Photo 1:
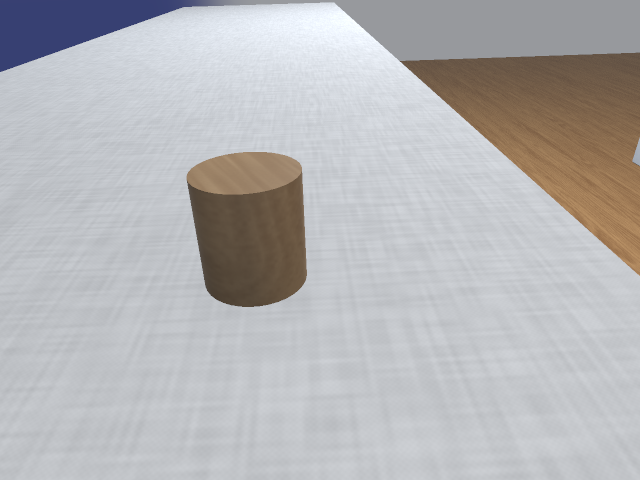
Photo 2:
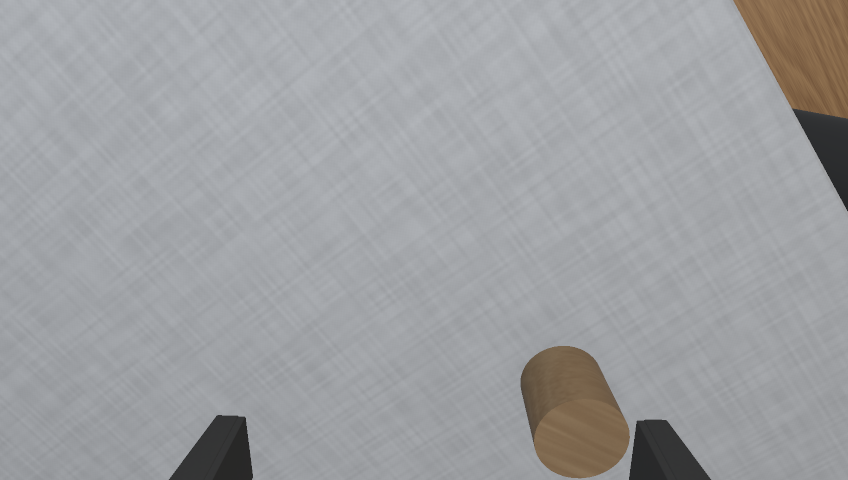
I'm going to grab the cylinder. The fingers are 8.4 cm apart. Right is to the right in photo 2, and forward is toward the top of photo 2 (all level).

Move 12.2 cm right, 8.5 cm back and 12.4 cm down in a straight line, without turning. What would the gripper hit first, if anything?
The cylinder
